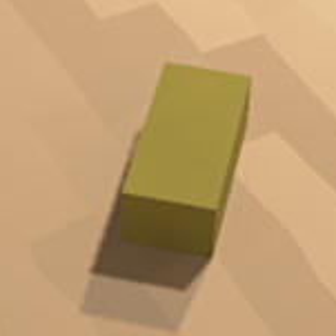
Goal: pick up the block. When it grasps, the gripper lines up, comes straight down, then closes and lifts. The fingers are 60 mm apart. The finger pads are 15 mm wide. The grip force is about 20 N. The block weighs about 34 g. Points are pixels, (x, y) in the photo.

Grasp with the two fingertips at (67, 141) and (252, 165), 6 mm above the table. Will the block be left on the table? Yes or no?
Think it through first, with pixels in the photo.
Way in: clear.
The fingers overlap it by 16 mm from their tips.
Width at the pads: 28 mm
Once gripped, the pads press on it head-on.
Weight: about 34 g
Center of mass: (188, 156), 5 mm horizontally from the middle of where it's gripped
The pads can hold that.
Answer: No
